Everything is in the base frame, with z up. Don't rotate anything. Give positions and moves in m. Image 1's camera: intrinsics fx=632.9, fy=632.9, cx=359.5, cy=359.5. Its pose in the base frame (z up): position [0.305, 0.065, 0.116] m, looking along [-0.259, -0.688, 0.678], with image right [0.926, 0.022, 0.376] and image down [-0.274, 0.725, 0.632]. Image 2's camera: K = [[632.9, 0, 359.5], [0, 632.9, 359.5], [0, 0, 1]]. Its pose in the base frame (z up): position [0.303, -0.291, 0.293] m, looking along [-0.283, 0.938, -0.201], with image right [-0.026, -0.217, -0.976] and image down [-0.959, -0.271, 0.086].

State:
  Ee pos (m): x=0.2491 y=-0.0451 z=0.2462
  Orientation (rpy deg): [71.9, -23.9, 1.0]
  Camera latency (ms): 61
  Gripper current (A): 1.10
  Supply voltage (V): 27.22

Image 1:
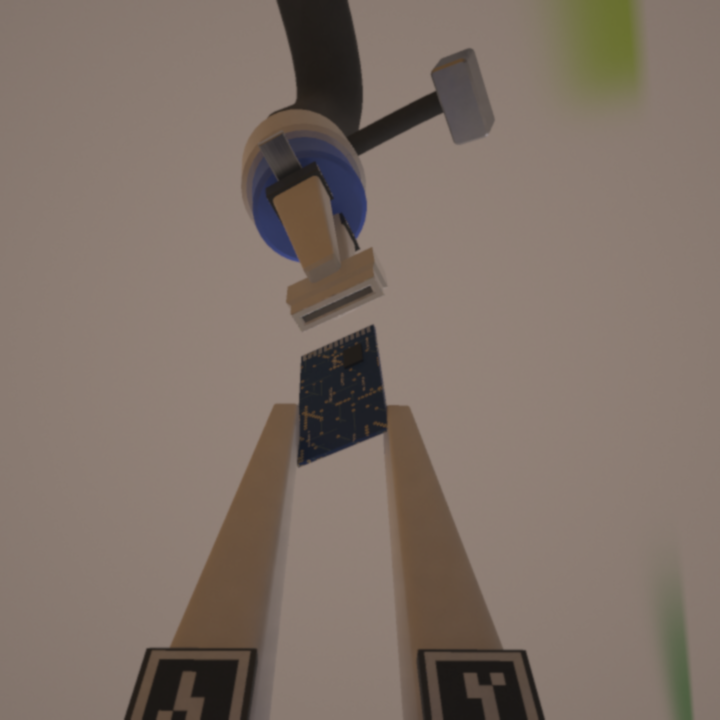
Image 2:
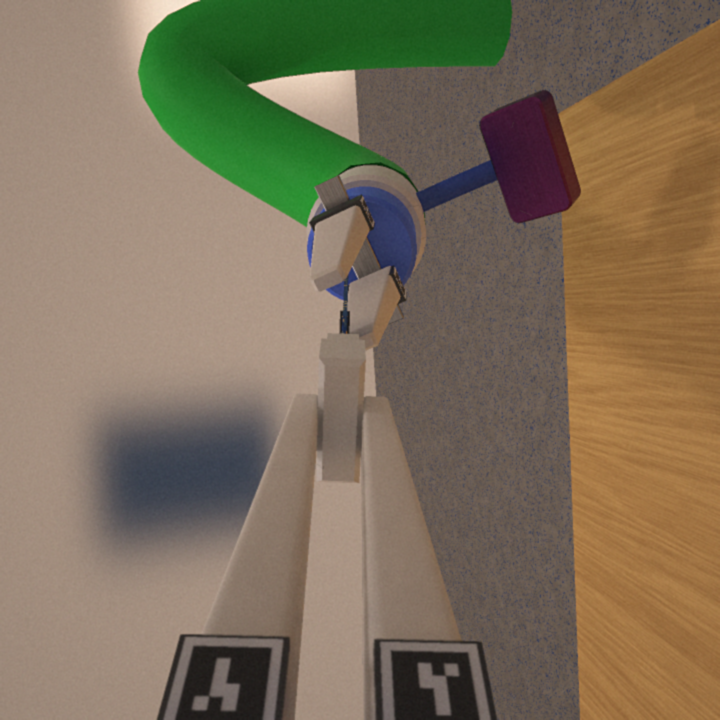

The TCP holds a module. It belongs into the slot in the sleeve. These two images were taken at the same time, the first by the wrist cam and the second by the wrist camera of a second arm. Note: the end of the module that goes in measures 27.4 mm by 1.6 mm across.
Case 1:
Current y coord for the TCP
-0.0451 m
